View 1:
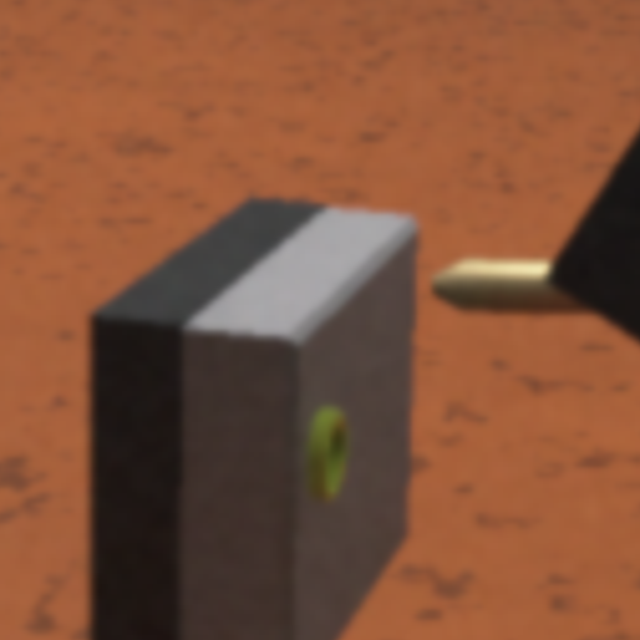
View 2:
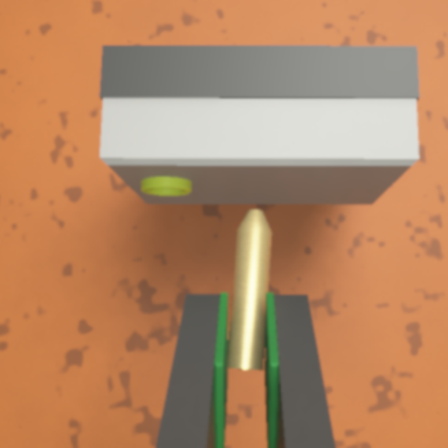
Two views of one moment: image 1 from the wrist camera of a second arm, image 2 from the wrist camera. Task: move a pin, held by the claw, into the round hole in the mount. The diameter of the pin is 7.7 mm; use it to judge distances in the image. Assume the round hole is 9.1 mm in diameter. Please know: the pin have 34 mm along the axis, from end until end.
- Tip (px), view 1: (434, 285)
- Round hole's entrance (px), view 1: (336, 456)
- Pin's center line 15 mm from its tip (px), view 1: (534, 287)
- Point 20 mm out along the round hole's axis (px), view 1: (478, 470)
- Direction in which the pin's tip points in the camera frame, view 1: [-0.99, -0.02, 0.17]
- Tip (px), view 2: (255, 211)
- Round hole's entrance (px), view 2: (166, 191)
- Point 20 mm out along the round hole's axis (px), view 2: (163, 271)
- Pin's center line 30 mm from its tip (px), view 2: (246, 350)
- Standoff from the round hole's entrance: 8.0 mm
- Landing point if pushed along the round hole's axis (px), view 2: (255, 176)
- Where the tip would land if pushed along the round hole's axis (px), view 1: (380, 280)

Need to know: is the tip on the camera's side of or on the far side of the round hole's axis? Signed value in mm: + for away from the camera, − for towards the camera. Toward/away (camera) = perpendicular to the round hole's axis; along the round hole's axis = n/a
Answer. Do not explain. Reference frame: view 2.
-21.1

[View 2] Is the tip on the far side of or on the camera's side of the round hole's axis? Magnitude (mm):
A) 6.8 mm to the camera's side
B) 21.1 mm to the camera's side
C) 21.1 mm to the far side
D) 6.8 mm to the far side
B

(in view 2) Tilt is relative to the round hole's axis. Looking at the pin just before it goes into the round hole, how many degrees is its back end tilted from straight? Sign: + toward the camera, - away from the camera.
+5°

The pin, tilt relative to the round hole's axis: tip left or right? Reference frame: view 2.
Right

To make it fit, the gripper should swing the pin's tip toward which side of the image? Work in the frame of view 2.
Left
